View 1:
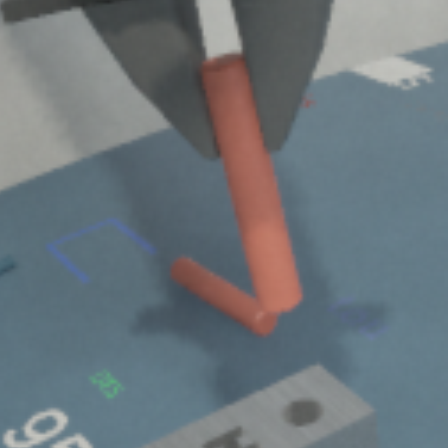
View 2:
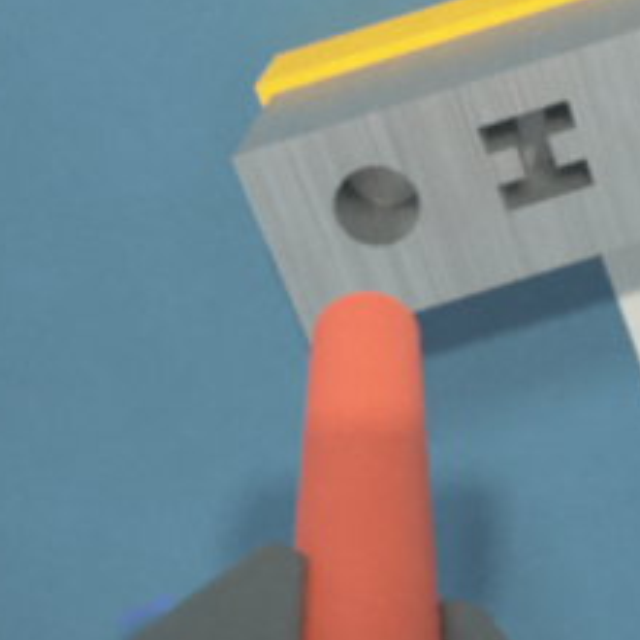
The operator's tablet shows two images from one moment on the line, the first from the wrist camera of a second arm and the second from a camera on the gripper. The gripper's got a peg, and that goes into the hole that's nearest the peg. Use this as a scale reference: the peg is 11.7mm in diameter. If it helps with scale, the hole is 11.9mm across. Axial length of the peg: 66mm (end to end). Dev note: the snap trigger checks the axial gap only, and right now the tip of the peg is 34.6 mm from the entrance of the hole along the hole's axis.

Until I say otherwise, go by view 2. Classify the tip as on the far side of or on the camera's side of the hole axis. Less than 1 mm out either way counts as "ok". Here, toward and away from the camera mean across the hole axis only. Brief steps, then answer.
View 2: tip at [365, 333], hole at [377, 206]
View 1: tip at [280, 303], hole at [302, 412]
Let g be the gap along the axis, d the offset away from view 2's camera, and s the offset to the right in view 2
s ≈ 2.3 mm
In view 2 it looks 14.1 mm out along the axis: 0.36 g + 0.93 d - 0.02 s = 14.1
In view 1 it looks 28.6 mm out along the axis: 0.79 g + 0.61 d + 0.04 s = 28.6
Solving: g = 34.7 mm, d = 1.8 mm
Answer: far side
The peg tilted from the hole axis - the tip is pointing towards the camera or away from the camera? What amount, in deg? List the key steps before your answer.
If it were straight, the peg would be seen about 27° from end-on
It's seen about 30° from end-on
Its back end leans 30 - 27 = 3° away from the camera, so its tip points towards the camera
Answer: 3° towards
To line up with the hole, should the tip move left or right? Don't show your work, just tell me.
left
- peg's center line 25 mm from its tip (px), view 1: [259, 217]
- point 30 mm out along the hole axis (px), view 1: [291, 321]
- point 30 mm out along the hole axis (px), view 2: [353, 298]
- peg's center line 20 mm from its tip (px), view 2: [364, 437]
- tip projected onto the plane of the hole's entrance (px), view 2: [390, 221]
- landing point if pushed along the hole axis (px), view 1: [294, 409]
